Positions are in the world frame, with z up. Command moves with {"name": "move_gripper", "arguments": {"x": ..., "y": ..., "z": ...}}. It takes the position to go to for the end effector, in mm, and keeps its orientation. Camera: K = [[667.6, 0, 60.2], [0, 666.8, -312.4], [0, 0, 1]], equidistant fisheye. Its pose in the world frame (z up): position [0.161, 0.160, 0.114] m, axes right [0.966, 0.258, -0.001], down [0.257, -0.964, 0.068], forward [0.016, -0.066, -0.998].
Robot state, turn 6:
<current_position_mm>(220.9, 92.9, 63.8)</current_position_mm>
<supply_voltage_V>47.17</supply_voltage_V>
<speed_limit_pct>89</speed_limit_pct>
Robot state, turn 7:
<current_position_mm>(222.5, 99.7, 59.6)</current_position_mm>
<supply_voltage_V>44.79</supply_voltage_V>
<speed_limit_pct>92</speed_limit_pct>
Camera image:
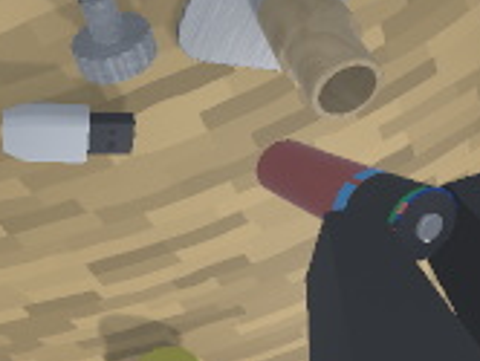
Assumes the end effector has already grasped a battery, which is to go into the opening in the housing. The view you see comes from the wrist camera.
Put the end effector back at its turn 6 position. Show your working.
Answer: Now at (222.5, 99.7, 59.6)
Move by (-1.6, -6.8, 4.2)
x: 222.5 - 1.6 = 220.9
y: 99.7 - 6.8 = 92.9
z: 59.6 + 4.2 = 63.8
Final answer: {"name": "move_gripper", "arguments": {"x": 220.9, "y": 92.9, "z": 63.8}}
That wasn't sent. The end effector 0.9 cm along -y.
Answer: {"name": "move_gripper", "arguments": {"x": 222.5, "y": 90.7, "z": 59.6}}
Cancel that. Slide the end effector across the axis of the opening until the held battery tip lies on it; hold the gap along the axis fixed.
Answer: {"name": "move_gripper", "arguments": {"x": 241.8, "y": 105.0, "z": 59.6}}
